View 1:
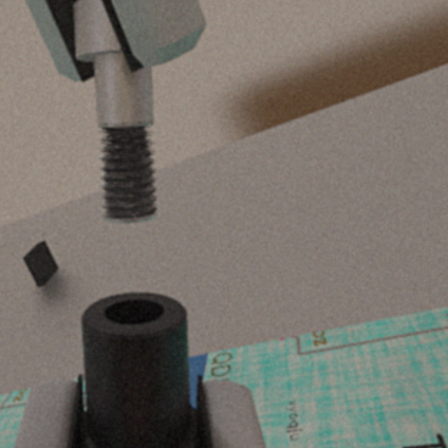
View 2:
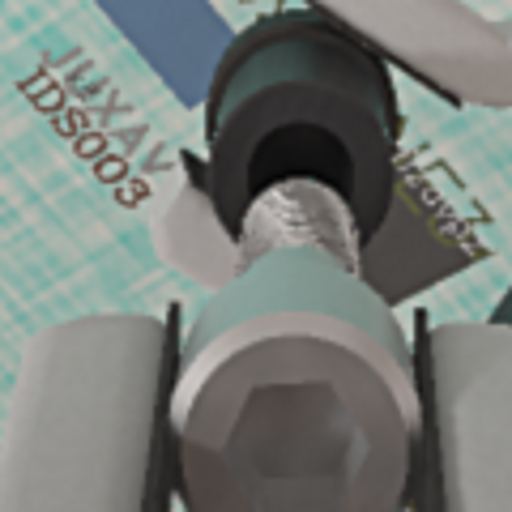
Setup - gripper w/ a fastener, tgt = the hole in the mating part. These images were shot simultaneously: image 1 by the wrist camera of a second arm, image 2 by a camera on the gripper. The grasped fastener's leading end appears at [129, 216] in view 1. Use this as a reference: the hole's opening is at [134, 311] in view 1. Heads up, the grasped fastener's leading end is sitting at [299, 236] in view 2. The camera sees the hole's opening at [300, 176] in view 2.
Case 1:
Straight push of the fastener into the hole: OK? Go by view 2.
Yes. It's lined up and straight, so slide it straight in.
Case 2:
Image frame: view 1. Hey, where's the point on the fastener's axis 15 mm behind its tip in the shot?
[125, 108]
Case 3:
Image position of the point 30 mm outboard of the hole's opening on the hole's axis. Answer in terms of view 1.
[124, 97]
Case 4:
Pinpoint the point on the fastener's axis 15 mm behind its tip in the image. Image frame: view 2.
[297, 325]
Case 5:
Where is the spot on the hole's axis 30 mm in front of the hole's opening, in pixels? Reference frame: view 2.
[297, 336]
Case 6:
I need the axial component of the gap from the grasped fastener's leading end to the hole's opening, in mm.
13.5
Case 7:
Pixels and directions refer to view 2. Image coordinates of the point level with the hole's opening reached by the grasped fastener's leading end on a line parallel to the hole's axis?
[300, 176]
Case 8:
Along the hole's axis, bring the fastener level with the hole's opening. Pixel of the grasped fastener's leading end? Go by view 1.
[134, 311]
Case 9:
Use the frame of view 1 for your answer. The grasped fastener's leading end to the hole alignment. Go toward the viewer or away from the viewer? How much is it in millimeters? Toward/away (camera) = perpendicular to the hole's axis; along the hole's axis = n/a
0.0 mm
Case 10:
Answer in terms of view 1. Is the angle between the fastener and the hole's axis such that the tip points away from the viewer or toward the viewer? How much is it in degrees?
0 degrees
